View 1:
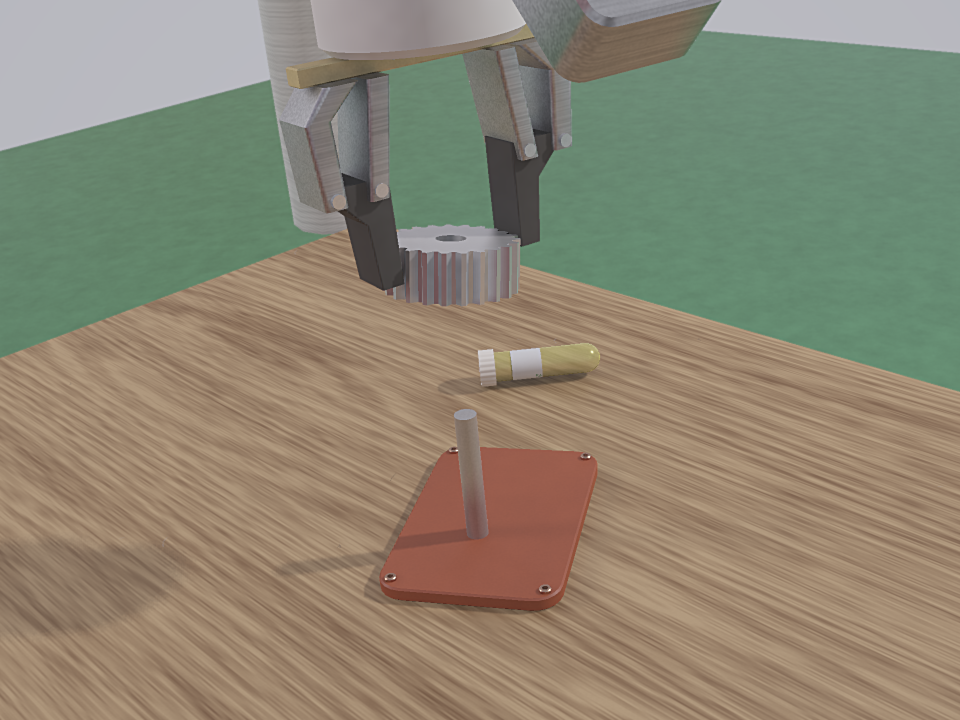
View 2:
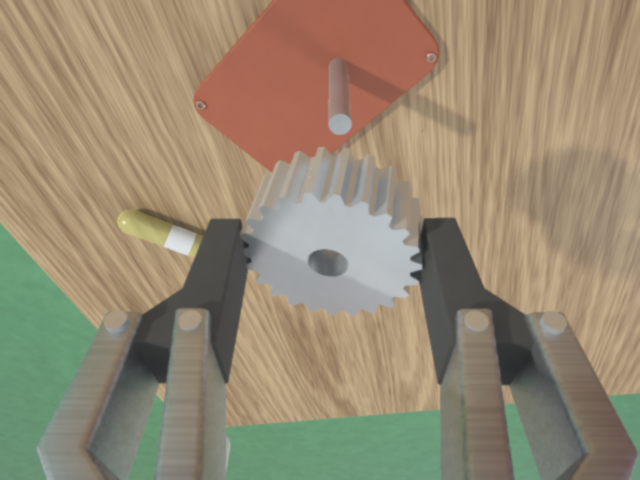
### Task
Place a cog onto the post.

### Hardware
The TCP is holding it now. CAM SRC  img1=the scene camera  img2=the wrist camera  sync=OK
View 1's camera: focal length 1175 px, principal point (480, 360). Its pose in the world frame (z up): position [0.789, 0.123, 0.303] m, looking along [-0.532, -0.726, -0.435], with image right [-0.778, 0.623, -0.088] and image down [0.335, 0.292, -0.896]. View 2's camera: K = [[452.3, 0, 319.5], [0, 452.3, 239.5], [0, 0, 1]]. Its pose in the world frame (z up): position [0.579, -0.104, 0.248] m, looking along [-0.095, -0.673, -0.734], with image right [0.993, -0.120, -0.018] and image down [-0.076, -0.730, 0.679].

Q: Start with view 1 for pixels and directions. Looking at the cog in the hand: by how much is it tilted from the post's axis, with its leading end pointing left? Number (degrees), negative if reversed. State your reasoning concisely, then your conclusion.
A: Leading end at (451, 288)
10 mm back along its center line: (450, 260)
If it were straight, that would be at (448, 261)
The difference has a component of 2.9 px right
At about 2.92 px/mm, that's 2.9 / 2.92 = 1.0 mm
Its tail end leans asin(1.0 / 10) = 6° that way, so its leading end points left
=> +6
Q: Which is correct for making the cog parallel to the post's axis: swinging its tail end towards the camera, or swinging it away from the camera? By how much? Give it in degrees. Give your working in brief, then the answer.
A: If it were straight, the cog would be seen about 68° from end-on
It's seen about 76° from end-on
Its tail end leans 76 - 68 = 8° away from the camera, so its leading end points towards the camera
=> towards, 8°
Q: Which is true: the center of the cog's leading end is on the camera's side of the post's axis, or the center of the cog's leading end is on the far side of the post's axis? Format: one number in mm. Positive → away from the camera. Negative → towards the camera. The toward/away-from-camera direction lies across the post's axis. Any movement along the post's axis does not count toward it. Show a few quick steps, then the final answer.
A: View 1: leading end at (451, 288), post at (465, 414)
View 2: leading end at (337, 216), post at (340, 124)
Let g be the gap along the axis, d the offset away from view 1's camera, and s the offset to the right in view 1
s ≈ -0.2 mm
In view 1 it looks 43.8 mm out along the axis: 0.88 g + 0.48 d = 43.8
In view 2 it looks -1.4 mm across the axis (right is positive): -0.52 d - 0.85 s = -1.4
Solving: g = 48.1 mm, d = 3.0 mm
=> +3.0
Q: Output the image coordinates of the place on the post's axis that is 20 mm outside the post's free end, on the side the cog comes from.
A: (459, 364)
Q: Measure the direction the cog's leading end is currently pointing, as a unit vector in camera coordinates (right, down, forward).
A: [0.00, 0.95, 0.31]
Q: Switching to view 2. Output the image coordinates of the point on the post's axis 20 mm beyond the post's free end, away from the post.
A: (340, 154)
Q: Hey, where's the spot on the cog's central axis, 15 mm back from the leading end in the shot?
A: (329, 255)
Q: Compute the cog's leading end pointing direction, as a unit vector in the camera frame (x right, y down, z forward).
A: [0.17, -0.72, 0.67]
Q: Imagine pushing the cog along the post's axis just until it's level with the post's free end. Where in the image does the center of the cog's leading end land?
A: (336, 131)
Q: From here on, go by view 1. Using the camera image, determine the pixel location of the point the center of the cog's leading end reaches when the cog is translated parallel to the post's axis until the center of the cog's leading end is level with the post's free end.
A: (464, 410)
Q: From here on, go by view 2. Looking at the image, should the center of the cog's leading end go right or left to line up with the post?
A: right
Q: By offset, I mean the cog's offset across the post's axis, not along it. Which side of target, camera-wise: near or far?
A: Far.
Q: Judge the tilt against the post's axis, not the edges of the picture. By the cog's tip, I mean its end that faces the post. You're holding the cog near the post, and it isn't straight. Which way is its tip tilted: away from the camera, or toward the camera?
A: toward
